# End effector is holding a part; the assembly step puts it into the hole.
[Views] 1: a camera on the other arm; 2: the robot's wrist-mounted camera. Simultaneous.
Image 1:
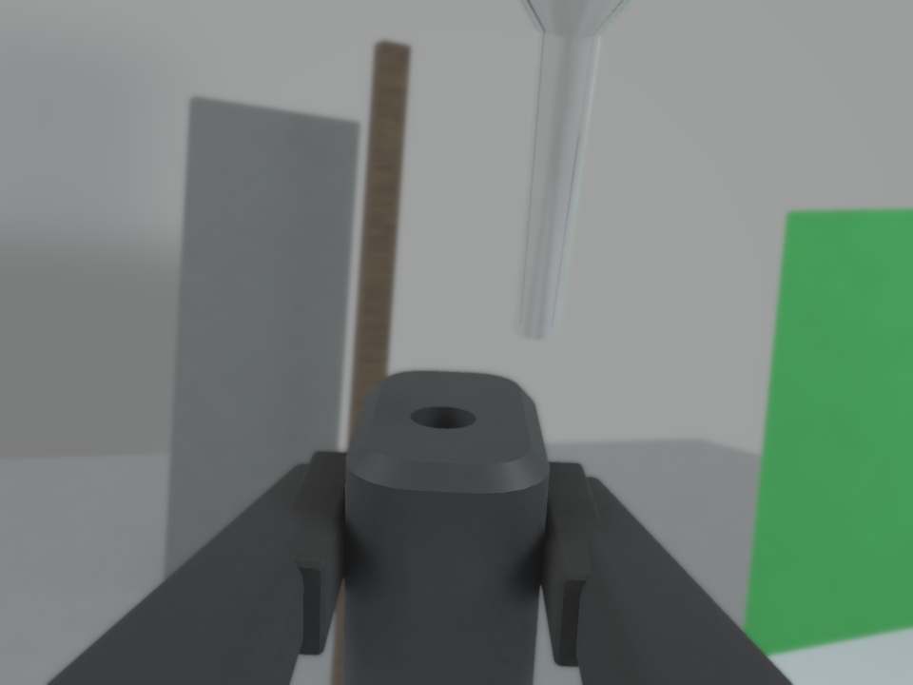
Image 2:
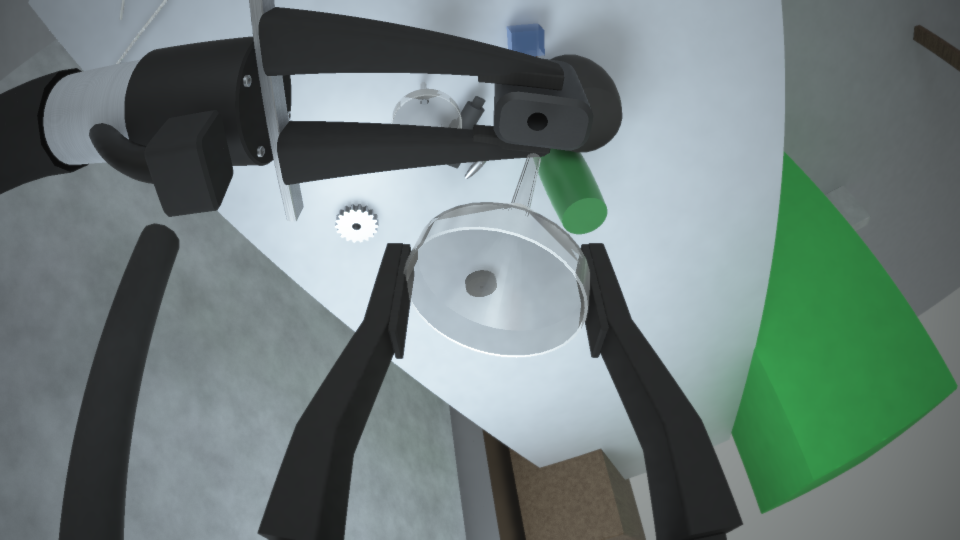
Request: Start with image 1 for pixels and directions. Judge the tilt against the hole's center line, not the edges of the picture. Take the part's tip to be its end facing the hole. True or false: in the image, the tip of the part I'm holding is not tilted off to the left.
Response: False

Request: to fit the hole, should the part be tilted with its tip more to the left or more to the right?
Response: right

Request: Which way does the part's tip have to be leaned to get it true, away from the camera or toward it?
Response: Toward

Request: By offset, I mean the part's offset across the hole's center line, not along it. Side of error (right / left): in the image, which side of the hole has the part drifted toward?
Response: Right
